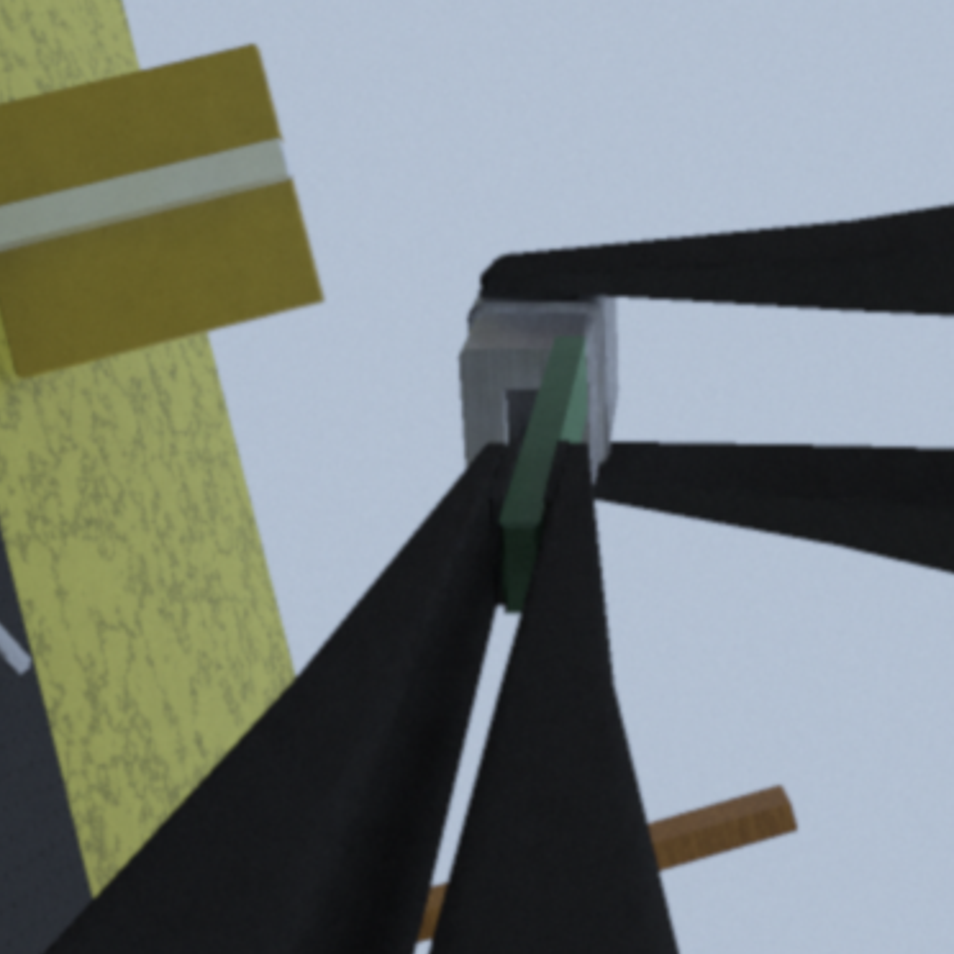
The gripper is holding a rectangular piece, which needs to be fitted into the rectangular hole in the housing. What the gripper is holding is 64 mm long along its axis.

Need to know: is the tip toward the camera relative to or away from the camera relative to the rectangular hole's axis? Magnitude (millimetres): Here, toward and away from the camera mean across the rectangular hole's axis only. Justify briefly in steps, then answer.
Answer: Tip at (572, 371), rectangular hole at (526, 429)
Gap along the axis ≈ 11.5 mm
Pushed straight in, it lands at (578, 346)
Its miss has a component of 94.1 px toward the camera
Scale that way ≈ 5.79 px/mm
Offset = 94.1 / 5.79 = 16.3 mm
Final answer: Toward, 16.3 mm
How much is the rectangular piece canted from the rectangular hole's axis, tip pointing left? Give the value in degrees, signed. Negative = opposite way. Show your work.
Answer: Tip at (572, 371)
50 mm back along its center line: (535, 516)
If it were straight, that would be at (535, 516)
The difference has a component of 0.0 px left
At about 8.33 px/mm, that's 0.0 / 8.33 = 0.0 mm
Its rear end leans asin(0.0 / 50) = 0° that way
Final answer: 0
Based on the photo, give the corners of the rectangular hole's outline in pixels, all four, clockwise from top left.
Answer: (505, 391), (543, 391), (546, 467), (509, 467)
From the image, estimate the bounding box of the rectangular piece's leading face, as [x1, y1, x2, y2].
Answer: [559, 338, 584, 404]
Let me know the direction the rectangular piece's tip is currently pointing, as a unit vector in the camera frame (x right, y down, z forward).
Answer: [-0.02, -0.36, 0.93]
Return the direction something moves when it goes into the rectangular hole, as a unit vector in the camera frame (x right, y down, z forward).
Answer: [-0.02, -0.36, 0.93]
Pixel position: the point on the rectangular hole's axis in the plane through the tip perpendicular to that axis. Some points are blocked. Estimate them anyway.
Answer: (517, 458)
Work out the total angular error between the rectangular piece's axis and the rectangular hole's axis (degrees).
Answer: 0°
